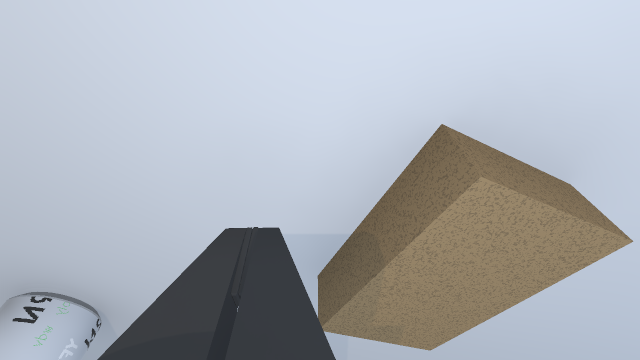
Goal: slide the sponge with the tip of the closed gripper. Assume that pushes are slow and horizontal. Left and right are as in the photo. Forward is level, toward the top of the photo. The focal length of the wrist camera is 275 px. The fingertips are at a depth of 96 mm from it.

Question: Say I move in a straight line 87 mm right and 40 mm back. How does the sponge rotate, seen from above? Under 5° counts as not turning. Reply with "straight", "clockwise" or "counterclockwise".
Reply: straight

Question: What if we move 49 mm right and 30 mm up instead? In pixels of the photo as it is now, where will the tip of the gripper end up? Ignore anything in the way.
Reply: [418, 320]

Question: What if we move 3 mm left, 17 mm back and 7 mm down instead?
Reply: [255, 246]
